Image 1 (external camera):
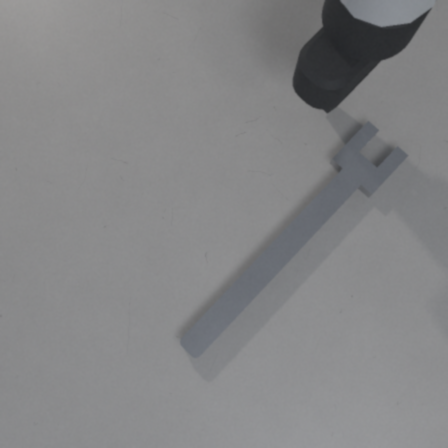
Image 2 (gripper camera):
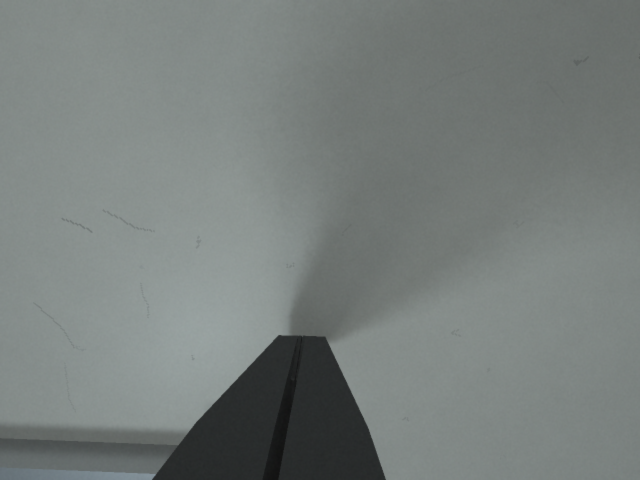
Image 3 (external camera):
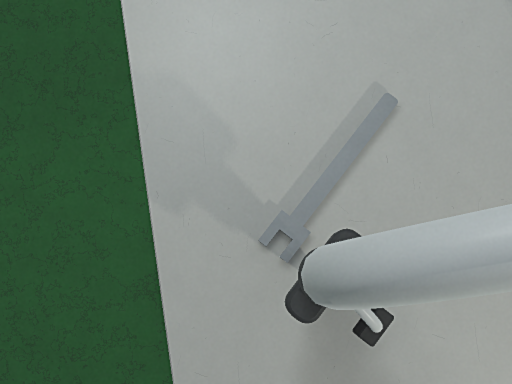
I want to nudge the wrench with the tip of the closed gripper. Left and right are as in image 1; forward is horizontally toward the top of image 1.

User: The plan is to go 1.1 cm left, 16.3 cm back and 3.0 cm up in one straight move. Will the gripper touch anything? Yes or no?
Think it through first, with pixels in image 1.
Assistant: Path of the gripper's tip: (328, 104) to (329, 263)
Height above the table: 0.6 cm to 3.6 cm
Nothing is in the way.
Answer: No
